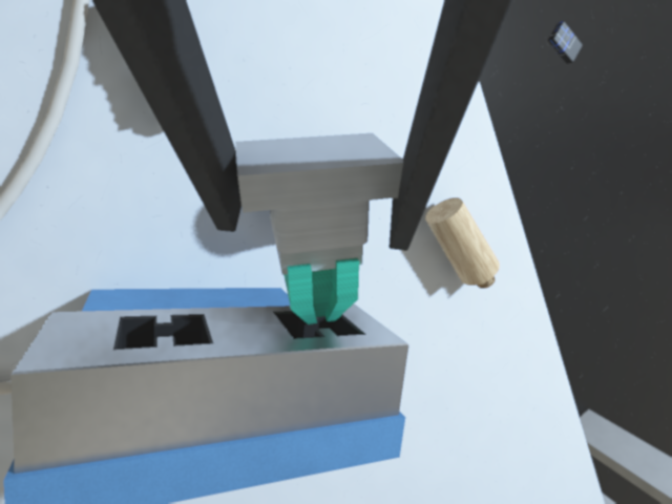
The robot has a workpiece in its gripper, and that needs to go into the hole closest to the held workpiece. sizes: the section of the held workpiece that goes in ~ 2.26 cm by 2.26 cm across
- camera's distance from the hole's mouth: 15.5 cm
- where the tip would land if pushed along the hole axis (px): (318, 320)
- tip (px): (319, 313)
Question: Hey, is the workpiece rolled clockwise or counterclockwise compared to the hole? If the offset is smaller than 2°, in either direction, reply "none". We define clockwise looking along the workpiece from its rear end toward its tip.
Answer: clockwise
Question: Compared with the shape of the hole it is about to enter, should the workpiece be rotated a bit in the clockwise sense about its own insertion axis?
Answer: No
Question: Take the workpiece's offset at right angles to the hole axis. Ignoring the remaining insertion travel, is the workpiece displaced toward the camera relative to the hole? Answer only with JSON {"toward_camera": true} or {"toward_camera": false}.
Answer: {"toward_camera": false}
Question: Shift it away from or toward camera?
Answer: Toward
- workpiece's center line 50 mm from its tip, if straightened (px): (333, 175)
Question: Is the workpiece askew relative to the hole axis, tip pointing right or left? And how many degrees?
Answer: right, 6°
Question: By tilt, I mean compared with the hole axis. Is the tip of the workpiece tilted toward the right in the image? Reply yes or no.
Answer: yes
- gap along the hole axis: 2.6 mm
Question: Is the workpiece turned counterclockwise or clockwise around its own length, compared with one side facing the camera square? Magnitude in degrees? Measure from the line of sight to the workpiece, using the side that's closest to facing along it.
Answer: counterclockwise, 10°
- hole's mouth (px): (317, 322)
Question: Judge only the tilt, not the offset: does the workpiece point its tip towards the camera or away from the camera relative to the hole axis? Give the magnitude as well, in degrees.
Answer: away, 20°
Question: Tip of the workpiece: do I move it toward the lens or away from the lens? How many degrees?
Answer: Toward the lens, 20°
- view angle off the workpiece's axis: 51°
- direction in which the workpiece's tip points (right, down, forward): [0.00, 0.86, 0.51]
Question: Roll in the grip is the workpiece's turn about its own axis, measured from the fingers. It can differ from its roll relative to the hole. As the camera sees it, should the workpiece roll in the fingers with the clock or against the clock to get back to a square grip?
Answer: with the clock
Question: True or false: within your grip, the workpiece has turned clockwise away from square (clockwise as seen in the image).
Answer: False
